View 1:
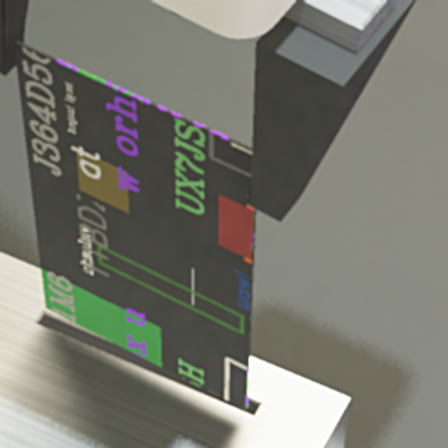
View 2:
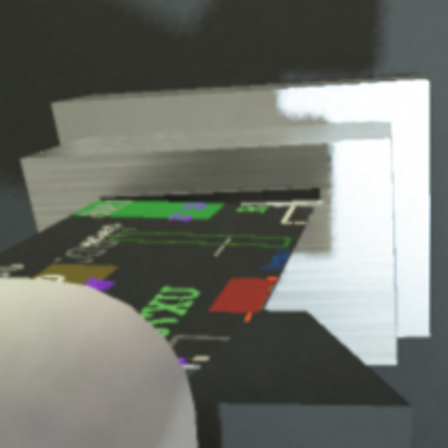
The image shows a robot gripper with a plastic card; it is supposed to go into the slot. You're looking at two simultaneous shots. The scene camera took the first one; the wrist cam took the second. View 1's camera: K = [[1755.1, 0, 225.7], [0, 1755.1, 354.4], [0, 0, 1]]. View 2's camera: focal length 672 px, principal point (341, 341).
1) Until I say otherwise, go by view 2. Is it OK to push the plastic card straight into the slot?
No. Turn the plastic card 4.1 deg anticlockwise, as seen from its tail end. Then slide it straight in.
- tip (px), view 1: (144, 357)
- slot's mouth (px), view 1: (146, 362)
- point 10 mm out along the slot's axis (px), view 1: (145, 336)
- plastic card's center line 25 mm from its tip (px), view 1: (141, 291)
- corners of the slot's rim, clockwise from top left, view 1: (43, 312), (260, 403), (253, 414), (36, 321)
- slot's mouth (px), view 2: (208, 199)
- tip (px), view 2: (205, 204)
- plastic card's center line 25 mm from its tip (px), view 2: (174, 231)
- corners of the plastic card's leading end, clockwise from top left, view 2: (104, 200), (308, 206), (308, 209), (104, 203)
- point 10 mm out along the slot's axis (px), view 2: (196, 209)
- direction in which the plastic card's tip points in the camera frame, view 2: [0.08, -0.41, 0.91]
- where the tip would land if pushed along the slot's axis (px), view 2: (208, 202)
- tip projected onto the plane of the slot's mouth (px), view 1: (145, 364)
